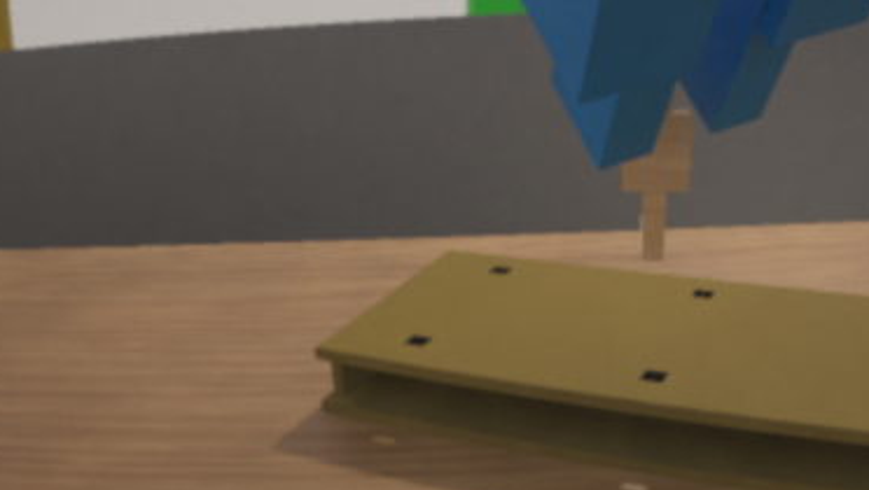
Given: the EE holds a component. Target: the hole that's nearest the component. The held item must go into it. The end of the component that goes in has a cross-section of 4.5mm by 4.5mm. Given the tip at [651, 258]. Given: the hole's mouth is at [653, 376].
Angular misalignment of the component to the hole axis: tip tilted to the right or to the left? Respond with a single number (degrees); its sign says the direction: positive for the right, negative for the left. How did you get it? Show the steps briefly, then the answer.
Tip at [651, 258]
20 mm back along its center line: [655, 164]
If it were straight, that would be at [653, 165]
The difference has a component of 2.0 px to the right
At about 4.9 px/mm, that's 2.0 / 4.9 = 0.4 mm
Its upper end leans asin(0.4 / 20) = 1° that way, so its tip points to the left
Answer: -1
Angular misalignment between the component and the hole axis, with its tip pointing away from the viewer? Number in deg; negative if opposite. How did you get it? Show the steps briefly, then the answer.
Tip at [651, 258]
20 mm back along its center line: [655, 164]
If it were straight, that would be at [653, 165]
The difference has a component of 1.6 px away from the viewer
At about 1.26 px/mm, that's 1.6 / 1.26 = 1.3 mm
Its upper end leans asin(1.3 / 20) = 4° that way, so its tip points toward the viewer
Answer: -4
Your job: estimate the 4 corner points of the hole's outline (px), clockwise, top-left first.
[645, 369], [668, 372], [662, 382], [639, 379]
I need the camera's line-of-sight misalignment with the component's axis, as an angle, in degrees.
74
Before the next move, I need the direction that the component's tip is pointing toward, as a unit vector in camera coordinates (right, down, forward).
[-0.01, 0.97, 0.23]
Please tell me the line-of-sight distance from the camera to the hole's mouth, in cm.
22.5 cm
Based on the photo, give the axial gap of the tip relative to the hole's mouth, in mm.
29.7
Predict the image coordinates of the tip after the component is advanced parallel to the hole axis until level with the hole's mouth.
[649, 384]
